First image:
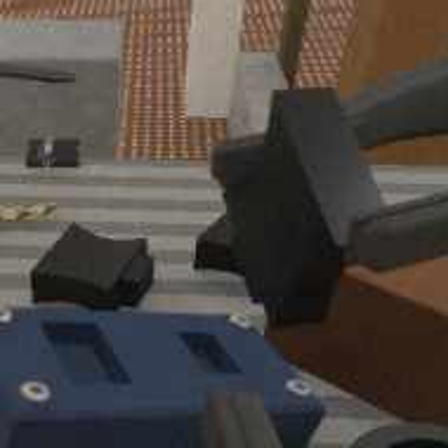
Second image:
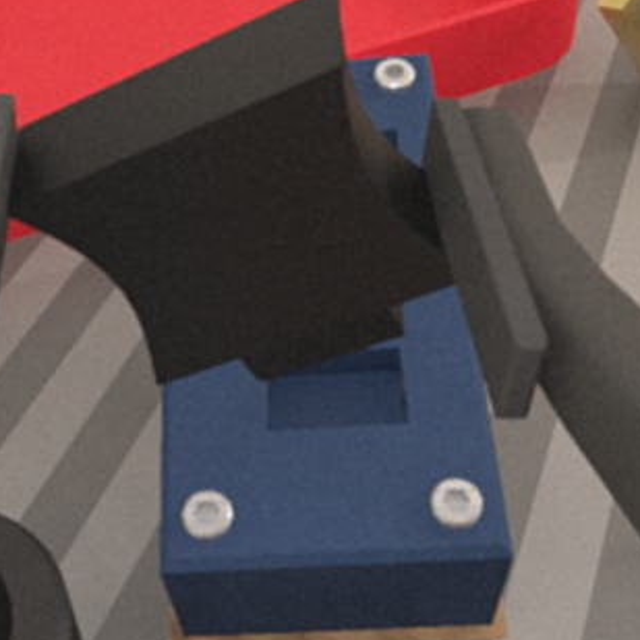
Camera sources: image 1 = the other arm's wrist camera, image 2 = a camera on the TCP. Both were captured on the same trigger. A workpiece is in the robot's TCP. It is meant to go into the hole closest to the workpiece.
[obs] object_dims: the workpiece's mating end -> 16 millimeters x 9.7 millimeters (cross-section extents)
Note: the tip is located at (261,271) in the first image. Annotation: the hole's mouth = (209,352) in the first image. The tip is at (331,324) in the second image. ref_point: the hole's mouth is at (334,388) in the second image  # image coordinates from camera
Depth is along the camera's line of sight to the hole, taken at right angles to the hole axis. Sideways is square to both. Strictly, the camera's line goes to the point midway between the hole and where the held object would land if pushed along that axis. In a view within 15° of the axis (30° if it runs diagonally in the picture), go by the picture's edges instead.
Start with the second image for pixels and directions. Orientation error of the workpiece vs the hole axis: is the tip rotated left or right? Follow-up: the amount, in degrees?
Right, 26 degrees
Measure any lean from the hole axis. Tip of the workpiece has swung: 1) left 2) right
2
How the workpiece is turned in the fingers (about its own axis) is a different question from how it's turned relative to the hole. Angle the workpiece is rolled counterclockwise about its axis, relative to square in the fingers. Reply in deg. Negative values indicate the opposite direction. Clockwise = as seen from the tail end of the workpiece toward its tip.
-5
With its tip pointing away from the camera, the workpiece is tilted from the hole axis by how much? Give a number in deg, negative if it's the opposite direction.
-12
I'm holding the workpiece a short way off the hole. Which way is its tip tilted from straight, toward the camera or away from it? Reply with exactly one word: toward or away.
toward
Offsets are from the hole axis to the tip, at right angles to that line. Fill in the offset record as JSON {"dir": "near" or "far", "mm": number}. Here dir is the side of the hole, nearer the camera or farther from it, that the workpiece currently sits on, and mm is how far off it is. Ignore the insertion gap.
{"dir": "near", "mm": 4}
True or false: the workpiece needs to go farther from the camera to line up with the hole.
True
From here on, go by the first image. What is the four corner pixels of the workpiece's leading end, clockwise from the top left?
(230,244), (269,239), (292,299), (252,304)
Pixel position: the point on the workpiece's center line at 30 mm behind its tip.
(328,170)
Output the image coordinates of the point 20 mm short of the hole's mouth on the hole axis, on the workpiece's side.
(243,274)
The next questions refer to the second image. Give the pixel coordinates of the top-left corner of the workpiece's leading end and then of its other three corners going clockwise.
(266,313), (398,267), (404,335), (264,381)
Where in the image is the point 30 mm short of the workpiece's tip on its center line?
(175,115)
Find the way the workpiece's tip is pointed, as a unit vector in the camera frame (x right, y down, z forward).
[0.51, 0.66, 0.56]
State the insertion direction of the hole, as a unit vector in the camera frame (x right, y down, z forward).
[0.10, 0.59, 0.80]
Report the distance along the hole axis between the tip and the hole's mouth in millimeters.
21 mm
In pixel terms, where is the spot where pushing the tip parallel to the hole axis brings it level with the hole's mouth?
(334,417)
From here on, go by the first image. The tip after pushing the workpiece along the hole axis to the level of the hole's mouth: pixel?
(224,353)
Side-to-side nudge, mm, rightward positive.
-3 mm
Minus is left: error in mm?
3 mm
